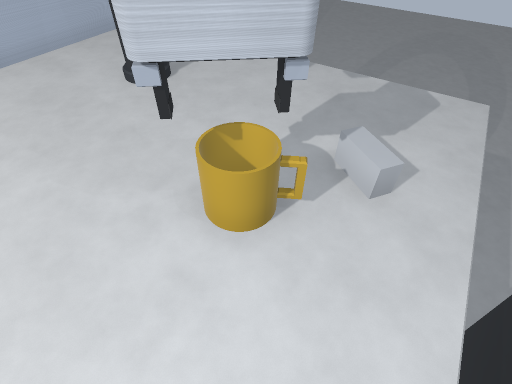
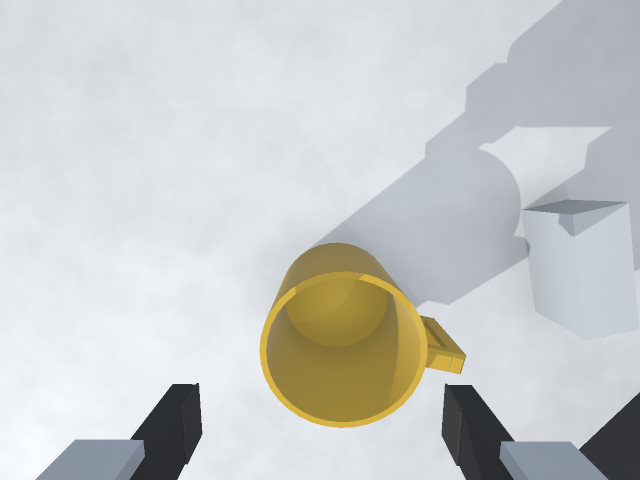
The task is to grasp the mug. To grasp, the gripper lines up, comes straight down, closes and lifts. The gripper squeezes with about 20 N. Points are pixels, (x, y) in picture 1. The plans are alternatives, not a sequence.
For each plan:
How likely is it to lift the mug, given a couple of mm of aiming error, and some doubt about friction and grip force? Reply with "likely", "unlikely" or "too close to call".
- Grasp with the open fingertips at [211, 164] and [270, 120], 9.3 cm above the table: unlikely
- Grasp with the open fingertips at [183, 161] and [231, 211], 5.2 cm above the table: too close to call
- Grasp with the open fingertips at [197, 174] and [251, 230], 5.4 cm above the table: unlikely
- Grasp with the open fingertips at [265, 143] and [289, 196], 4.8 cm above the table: likely
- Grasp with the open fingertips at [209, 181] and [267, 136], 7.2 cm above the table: likely
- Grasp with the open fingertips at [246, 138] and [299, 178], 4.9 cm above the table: unlikely
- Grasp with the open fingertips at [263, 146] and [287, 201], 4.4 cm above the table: likely
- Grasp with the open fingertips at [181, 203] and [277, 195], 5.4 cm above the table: unlikely
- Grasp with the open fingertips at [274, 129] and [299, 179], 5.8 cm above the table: likely
